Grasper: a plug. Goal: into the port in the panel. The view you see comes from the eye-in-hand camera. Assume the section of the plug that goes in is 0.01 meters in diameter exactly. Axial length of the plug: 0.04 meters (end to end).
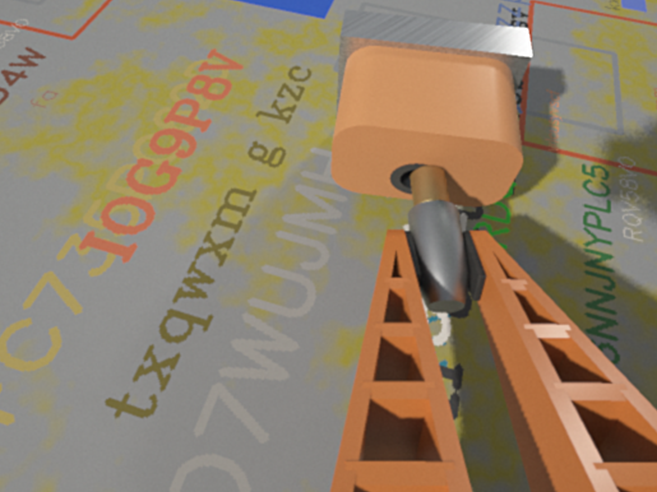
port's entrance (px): [417, 179]
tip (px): [427, 172]
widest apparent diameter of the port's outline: 35 px
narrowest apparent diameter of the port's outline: 20 px
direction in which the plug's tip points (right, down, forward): [0.00, -0.81, 0.59]
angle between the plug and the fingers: 22°
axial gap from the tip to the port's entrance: 0.06 cm
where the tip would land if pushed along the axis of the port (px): [427, 170]
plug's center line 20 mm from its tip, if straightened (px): [425, 232]

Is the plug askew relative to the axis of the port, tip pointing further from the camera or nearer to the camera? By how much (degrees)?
nearer, 1°

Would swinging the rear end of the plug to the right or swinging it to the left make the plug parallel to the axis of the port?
left

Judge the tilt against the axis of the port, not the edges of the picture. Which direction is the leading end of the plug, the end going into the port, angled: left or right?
left

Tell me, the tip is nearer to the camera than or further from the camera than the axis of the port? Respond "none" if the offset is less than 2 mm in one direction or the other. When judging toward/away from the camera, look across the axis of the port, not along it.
nearer
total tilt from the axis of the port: 7°
